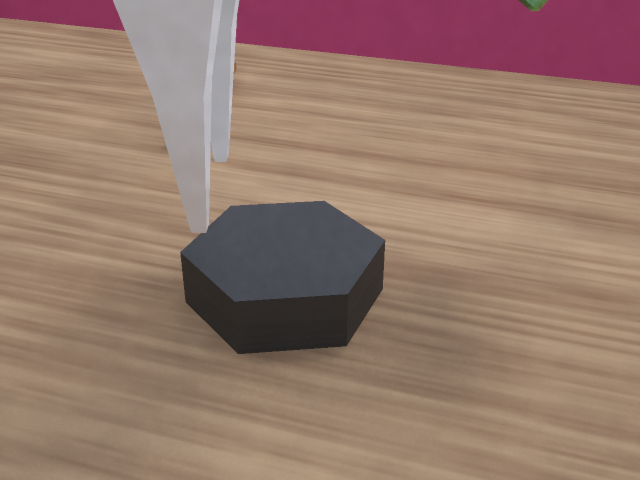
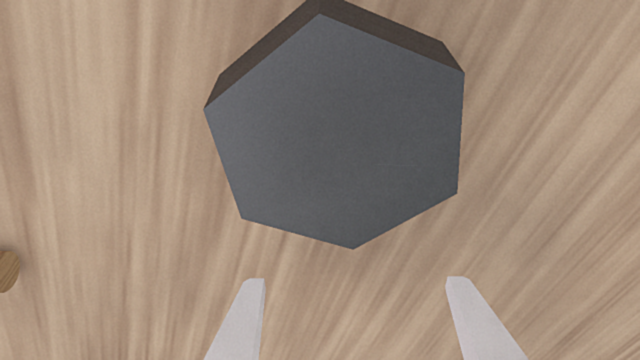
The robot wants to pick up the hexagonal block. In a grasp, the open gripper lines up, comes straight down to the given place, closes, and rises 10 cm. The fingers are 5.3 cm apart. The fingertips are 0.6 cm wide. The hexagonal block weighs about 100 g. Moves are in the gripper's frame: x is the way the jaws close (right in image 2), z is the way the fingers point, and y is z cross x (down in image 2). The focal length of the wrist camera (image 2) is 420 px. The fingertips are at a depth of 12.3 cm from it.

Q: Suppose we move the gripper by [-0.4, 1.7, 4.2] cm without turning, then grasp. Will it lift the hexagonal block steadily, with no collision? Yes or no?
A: No
